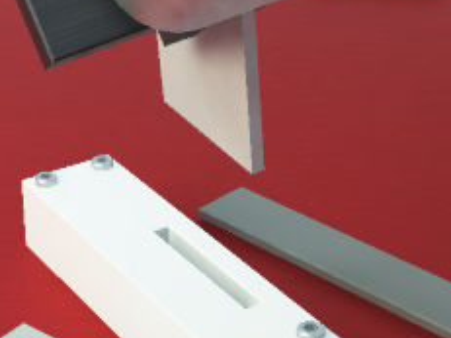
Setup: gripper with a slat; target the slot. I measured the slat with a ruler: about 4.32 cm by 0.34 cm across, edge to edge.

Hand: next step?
Swing the slat's top 4.8 degrees right and 5.8 degrees farther from the camera, pivoting on its lower end. Twist it 2.8 degrees counterclockwise, as seen from its top. Move the slat 1.3 mm left. Then guide it straight in.
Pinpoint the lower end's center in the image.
(211, 134)
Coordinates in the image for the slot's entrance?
(204, 264)
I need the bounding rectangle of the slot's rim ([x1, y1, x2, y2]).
[152, 225, 262, 307]
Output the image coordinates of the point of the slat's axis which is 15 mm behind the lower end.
(207, 83)
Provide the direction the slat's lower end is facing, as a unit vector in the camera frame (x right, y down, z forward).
[0.17, 0.81, 0.56]
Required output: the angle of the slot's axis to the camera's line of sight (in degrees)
57.5
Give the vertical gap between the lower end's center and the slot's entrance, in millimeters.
39.0
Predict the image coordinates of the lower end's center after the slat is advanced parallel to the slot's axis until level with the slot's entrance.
(209, 263)
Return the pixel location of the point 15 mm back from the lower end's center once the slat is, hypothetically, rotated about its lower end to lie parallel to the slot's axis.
(212, 80)
